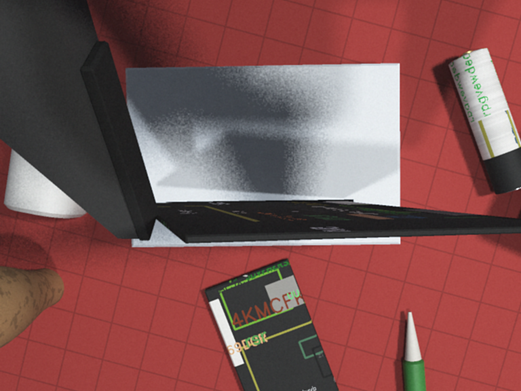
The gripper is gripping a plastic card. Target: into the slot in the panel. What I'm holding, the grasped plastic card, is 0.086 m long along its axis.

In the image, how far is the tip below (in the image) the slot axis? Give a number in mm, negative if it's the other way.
-0.1

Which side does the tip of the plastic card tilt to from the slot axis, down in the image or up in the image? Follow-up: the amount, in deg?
up, 1°

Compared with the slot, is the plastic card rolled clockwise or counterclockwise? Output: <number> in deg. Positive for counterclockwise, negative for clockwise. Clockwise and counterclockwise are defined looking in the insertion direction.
-1

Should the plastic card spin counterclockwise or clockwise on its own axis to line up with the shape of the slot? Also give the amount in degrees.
counterclockwise, 1°

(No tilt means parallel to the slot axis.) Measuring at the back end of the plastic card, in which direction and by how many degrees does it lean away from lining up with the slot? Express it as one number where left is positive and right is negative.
-21°

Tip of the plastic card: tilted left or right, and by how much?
Left by 21°
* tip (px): [250, 203]
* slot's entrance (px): [259, 202]
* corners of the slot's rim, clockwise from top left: [169, 201], [350, 199], [350, 204], [169, 206]
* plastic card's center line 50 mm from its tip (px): [314, 215]

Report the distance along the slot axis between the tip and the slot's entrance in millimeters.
Unclear when looking along the axis: about 12 to 30 mm. A side view would settle it.
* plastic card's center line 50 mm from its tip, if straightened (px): [207, 209]
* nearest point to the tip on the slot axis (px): [250, 204]
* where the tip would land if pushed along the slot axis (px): [259, 202]
